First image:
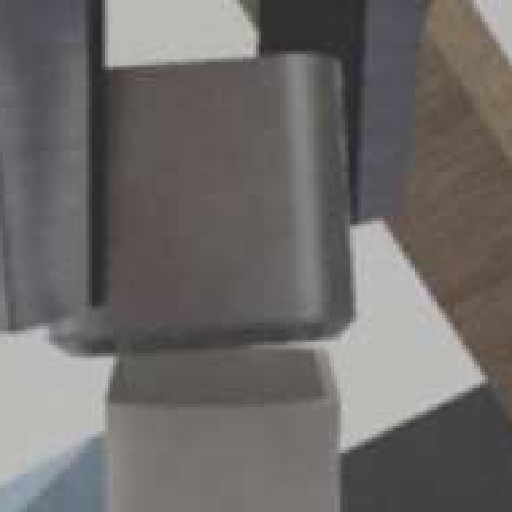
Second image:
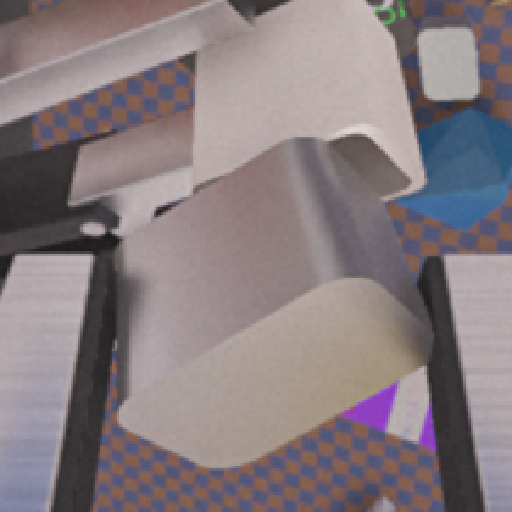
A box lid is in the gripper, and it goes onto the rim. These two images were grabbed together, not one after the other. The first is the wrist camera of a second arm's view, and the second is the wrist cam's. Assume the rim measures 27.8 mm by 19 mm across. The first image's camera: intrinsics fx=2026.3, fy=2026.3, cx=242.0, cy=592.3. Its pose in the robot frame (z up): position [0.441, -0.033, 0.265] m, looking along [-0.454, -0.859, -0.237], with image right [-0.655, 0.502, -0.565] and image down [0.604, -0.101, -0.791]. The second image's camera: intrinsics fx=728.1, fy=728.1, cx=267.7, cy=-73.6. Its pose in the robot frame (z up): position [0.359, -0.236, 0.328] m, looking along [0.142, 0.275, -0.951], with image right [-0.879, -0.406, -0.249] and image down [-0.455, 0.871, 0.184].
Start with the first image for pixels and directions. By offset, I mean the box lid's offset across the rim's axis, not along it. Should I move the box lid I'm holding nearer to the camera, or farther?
I should move it farther.
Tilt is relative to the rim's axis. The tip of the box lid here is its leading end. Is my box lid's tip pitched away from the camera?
No.
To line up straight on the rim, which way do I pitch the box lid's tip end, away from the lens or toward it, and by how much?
Away from the lens, 12.9°
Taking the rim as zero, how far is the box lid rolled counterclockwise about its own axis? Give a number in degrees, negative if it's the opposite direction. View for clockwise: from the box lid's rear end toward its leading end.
+0.3
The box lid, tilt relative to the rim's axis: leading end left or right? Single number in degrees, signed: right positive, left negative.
+4.0
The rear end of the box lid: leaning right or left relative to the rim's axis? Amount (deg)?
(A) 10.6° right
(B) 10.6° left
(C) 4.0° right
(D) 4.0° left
D
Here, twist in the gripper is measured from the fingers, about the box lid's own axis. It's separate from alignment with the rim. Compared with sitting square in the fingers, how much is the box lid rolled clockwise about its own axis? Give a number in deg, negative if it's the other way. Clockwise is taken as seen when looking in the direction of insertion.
-33.1
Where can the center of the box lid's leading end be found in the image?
(203, 340)
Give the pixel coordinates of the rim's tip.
(222, 373)
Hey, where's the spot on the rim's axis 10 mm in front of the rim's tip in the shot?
(222, 255)
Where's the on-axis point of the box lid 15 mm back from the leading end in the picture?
(189, 154)
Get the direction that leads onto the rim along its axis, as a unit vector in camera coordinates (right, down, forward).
[0.00, 0.96, 0.29]
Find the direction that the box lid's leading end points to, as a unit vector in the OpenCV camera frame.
[0.07, 0.99, 0.07]
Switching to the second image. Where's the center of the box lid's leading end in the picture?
(252, 231)
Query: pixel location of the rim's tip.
(308, 187)
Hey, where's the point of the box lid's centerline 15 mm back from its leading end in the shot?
(275, 342)
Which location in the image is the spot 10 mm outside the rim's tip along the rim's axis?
(316, 262)
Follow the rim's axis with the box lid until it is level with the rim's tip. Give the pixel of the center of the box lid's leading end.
(251, 201)
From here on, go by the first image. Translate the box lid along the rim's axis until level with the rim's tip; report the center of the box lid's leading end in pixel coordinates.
(203, 391)
